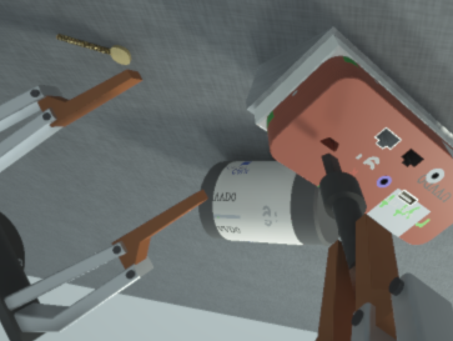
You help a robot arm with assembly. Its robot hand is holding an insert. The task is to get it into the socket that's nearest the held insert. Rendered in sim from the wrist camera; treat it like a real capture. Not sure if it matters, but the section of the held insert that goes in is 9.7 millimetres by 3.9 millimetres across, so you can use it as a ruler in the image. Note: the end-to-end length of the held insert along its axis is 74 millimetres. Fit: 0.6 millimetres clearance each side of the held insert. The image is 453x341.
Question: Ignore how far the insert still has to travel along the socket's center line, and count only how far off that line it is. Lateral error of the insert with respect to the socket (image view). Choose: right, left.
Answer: Left
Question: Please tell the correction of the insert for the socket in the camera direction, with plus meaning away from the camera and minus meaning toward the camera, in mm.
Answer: -1.4 mm
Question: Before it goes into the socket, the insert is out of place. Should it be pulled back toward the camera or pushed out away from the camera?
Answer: Pulled back
